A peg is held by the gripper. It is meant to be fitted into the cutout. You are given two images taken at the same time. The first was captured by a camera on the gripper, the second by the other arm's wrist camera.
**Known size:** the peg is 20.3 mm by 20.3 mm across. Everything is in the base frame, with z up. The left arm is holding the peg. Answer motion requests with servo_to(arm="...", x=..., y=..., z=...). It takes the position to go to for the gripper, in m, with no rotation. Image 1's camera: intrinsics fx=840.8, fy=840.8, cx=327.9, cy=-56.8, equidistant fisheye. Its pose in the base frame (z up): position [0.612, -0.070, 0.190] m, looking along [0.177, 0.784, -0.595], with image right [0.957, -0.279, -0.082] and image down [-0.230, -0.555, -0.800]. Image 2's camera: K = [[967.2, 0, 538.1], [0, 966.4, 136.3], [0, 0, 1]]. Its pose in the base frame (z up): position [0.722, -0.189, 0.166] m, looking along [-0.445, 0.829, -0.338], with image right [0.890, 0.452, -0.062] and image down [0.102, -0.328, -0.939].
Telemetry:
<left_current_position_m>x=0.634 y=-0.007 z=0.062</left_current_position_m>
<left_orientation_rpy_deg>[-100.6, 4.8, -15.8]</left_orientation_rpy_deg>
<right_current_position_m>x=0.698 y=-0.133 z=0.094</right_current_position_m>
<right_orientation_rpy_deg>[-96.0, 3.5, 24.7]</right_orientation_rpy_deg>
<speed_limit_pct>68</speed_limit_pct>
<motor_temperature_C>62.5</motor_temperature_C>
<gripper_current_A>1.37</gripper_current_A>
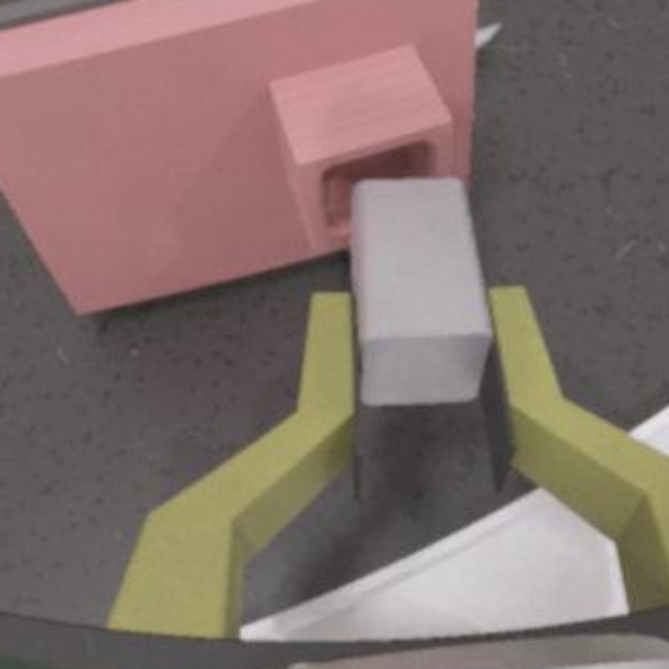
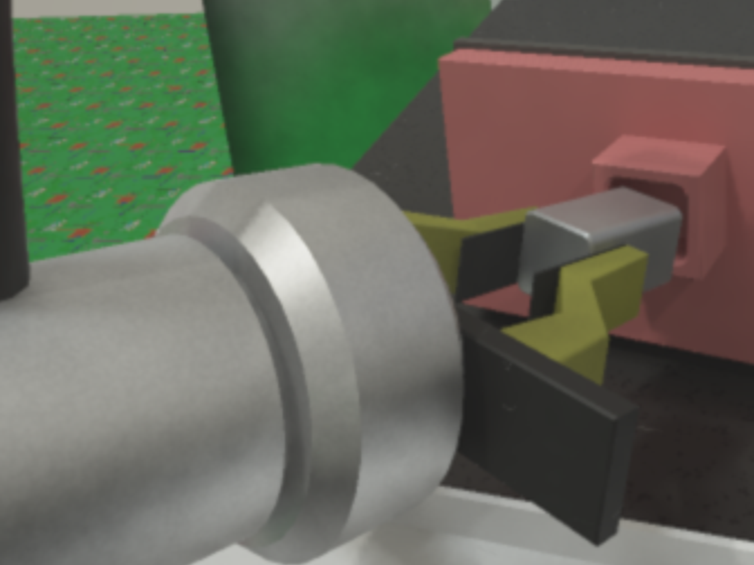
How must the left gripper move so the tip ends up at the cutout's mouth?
servo_to(arm="left", x=0.631, y=0.001, z=0.062)
